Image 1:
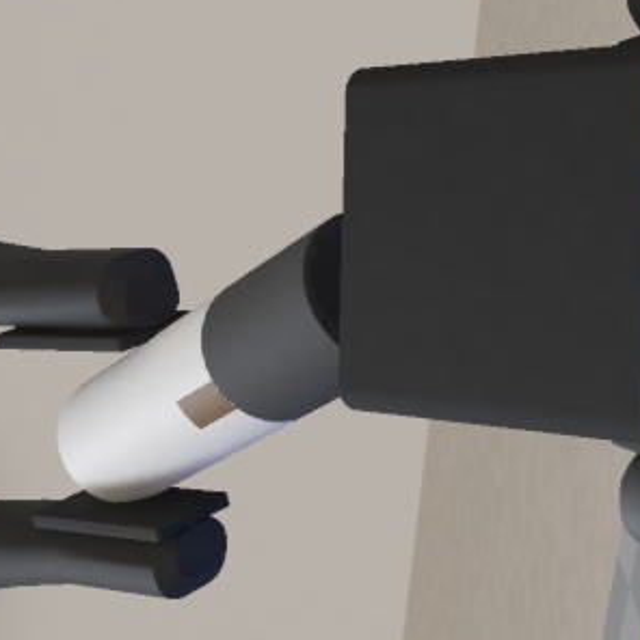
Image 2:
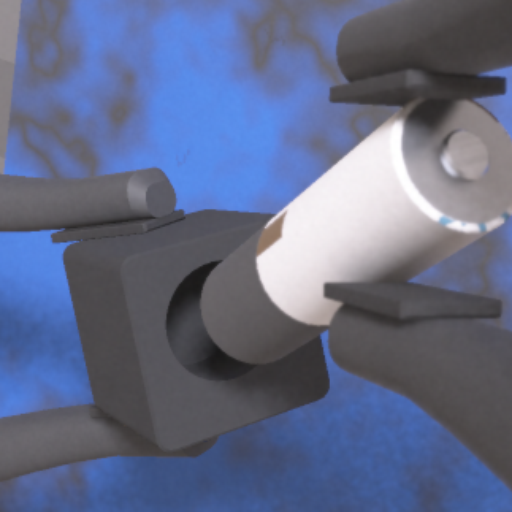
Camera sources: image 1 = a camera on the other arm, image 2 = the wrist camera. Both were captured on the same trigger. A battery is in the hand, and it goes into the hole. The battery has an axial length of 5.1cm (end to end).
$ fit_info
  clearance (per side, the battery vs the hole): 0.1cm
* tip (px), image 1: (376, 285)
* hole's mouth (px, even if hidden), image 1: (452, 259)
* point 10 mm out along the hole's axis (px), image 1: (371, 257)
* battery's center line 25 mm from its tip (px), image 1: (235, 370)
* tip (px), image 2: (252, 309)
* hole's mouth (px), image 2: (223, 320)
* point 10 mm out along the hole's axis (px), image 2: (252, 328)
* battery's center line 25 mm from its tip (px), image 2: (340, 245)
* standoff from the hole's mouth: 9.9 mm
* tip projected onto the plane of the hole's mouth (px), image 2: (223, 301)
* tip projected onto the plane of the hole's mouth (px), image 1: (456, 288)
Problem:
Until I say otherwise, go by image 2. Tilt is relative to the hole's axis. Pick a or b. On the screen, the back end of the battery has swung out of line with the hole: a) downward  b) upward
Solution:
b
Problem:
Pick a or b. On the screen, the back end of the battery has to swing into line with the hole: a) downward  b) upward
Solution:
a
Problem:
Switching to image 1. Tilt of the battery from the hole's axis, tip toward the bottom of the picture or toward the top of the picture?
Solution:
up
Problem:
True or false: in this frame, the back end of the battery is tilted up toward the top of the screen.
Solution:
False
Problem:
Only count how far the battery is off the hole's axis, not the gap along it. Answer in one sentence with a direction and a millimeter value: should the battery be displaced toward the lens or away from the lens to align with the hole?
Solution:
It should be displaced 0.6 mm toward the lens.
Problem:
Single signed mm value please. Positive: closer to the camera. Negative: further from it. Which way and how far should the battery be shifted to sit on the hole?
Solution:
0.6
